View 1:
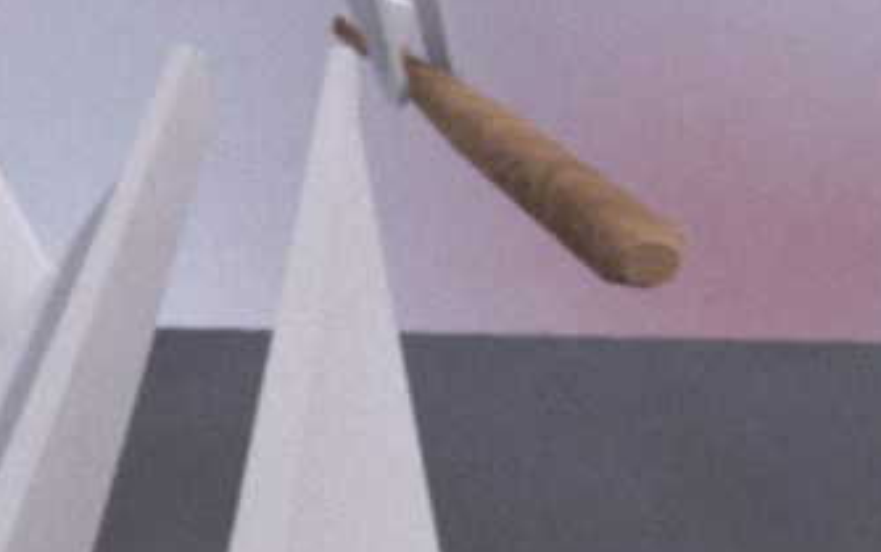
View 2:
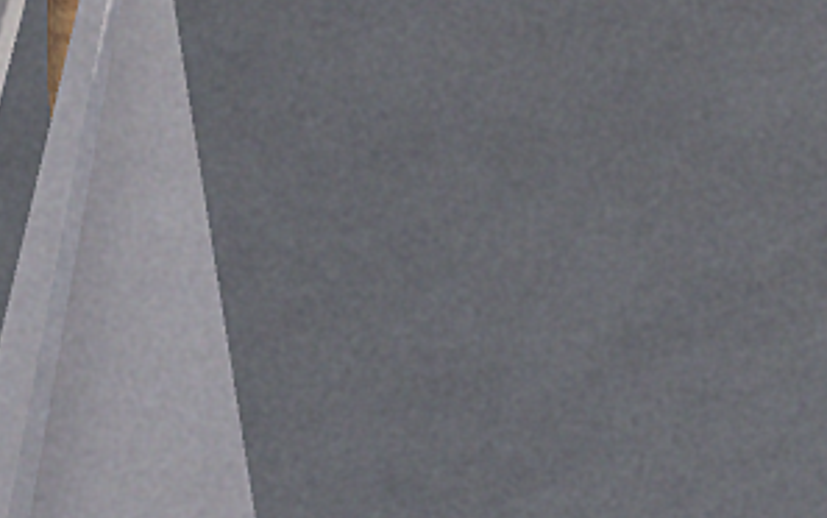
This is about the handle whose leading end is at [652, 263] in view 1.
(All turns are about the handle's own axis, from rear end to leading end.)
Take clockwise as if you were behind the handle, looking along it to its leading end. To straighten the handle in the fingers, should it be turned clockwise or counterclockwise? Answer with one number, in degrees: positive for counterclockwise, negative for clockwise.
-29
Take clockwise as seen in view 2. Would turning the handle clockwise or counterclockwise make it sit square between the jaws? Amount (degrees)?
clockwise, 29°
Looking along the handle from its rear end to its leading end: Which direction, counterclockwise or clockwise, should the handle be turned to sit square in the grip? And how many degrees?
clockwise, 29°
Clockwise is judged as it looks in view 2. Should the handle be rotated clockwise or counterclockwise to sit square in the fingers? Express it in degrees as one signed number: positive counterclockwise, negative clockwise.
-29
